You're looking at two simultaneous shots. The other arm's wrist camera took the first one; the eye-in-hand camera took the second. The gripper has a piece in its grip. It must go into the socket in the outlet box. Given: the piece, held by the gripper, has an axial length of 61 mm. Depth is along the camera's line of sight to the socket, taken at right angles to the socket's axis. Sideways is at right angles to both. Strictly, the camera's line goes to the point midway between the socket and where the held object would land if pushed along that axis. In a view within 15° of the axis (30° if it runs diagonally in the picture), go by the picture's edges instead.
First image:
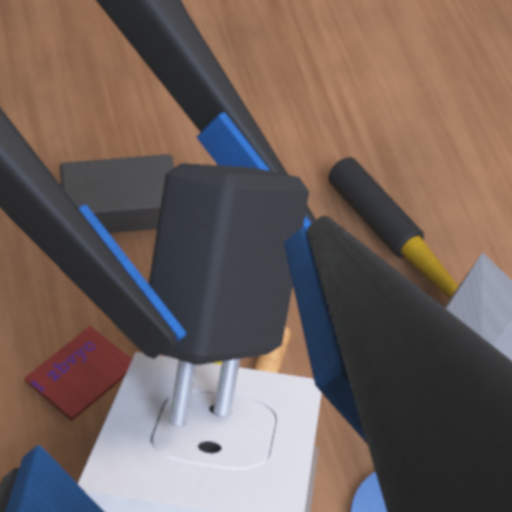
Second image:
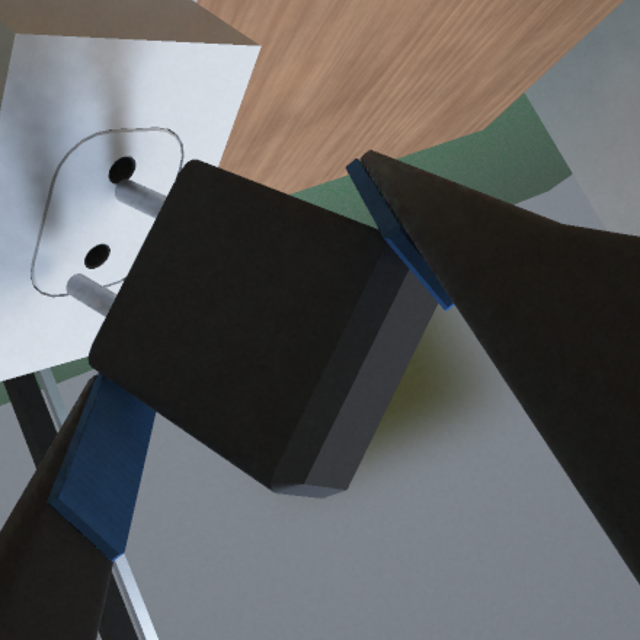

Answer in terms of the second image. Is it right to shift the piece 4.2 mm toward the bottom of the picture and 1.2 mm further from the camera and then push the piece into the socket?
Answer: Not yet. That move goes the wrong way. Swing the piece's rear end 12° toward the bottom of the picture and 8° further from the camera, pivoting on its tip. Twist it 28° anticlockwise, as seen from its rear end. Move the piece 4.2 mm toward the top of the picture and 1.2 mm further from the camera. Then slide it straight in.
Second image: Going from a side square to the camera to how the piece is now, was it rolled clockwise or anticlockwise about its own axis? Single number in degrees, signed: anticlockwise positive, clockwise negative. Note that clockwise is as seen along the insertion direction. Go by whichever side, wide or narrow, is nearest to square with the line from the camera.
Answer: 2
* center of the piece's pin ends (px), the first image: (199, 420)
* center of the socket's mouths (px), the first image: (215, 428)
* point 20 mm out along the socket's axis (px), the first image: (223, 355)
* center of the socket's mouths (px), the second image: (109, 214)
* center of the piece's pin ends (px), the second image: (98, 236)
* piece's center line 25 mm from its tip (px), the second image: (194, 286)
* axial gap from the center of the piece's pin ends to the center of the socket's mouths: 2.9 mm
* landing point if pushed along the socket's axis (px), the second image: (89, 227)
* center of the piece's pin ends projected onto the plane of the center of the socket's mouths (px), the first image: (198, 430)
